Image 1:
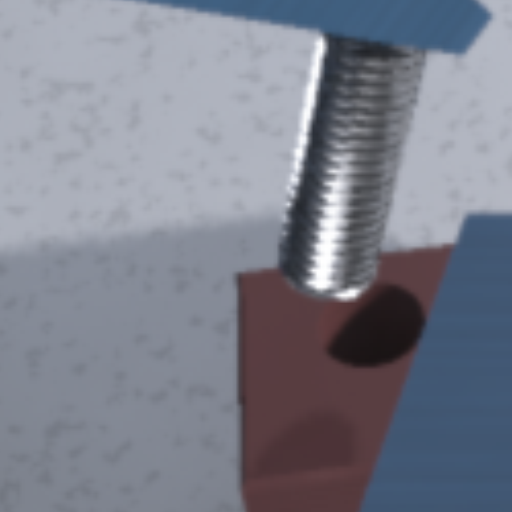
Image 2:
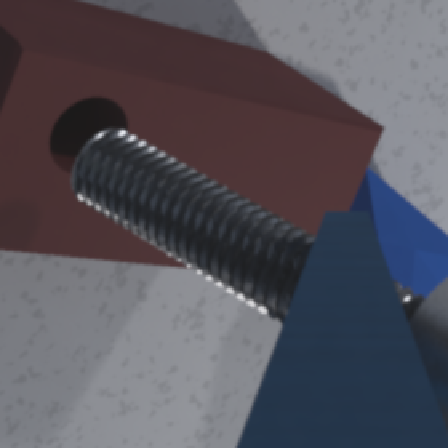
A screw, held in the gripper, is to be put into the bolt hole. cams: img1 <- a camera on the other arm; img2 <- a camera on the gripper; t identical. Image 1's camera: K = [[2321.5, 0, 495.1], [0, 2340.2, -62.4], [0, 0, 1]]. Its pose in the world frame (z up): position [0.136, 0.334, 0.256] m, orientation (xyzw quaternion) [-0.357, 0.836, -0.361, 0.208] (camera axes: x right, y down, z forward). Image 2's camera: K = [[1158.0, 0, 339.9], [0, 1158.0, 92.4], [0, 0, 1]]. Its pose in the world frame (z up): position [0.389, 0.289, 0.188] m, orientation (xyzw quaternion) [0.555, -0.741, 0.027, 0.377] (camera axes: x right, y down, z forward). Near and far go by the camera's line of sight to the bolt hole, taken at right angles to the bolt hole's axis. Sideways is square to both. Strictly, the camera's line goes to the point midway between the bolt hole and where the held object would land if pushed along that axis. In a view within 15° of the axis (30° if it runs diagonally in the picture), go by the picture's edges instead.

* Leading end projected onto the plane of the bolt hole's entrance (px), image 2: (67, 132)
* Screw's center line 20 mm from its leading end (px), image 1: (354, 137)
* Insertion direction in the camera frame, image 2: [-0.59, -0.38, 0.71]
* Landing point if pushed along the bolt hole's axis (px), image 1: (339, 329)

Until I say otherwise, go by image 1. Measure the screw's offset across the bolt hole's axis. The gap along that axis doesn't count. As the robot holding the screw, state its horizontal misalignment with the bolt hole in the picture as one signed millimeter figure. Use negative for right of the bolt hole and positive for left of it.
+4 mm

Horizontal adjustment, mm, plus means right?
4 mm
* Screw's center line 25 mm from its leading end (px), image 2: (230, 239)
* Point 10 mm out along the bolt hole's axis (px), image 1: (360, 268)

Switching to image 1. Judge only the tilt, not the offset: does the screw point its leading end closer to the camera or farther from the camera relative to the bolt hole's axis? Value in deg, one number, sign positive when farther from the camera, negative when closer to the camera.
-1.1

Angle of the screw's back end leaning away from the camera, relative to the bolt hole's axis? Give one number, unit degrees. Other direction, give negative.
1.1
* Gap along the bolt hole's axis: 11 mm
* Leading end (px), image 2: (100, 164)
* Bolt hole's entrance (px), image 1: (371, 324)
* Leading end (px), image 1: (326, 265)
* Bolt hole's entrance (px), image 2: (89, 136)
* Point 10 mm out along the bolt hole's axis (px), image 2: (119, 163)
